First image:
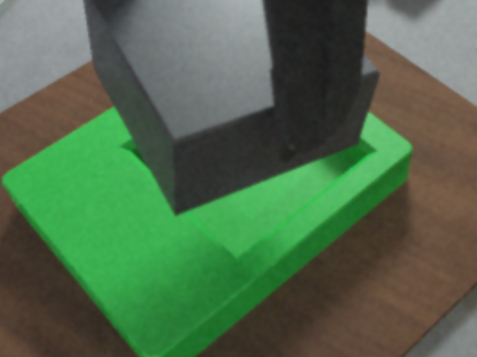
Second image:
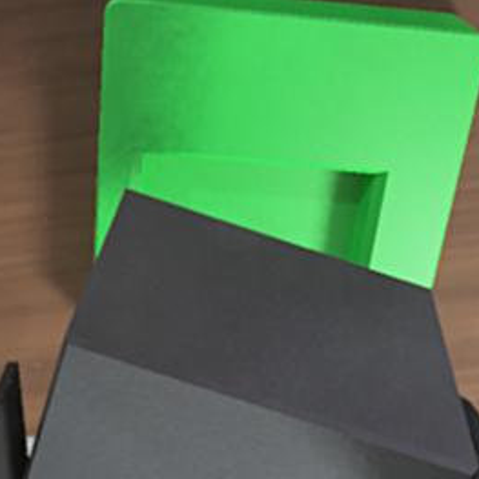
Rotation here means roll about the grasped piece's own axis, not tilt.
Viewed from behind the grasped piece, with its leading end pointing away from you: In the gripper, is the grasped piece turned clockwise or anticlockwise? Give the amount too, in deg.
17° clockwise
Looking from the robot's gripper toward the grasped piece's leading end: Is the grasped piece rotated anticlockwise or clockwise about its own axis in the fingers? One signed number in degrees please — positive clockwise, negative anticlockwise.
17
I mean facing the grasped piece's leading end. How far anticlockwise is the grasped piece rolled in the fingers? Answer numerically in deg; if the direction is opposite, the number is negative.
17
